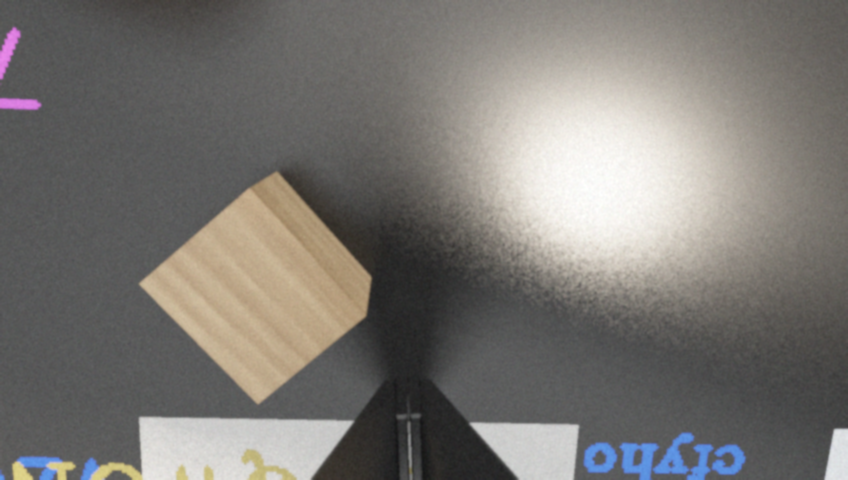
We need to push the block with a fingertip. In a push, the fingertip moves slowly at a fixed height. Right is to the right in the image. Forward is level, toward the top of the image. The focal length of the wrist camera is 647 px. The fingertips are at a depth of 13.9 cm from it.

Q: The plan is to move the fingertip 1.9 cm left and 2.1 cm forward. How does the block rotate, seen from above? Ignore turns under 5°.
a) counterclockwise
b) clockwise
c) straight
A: c
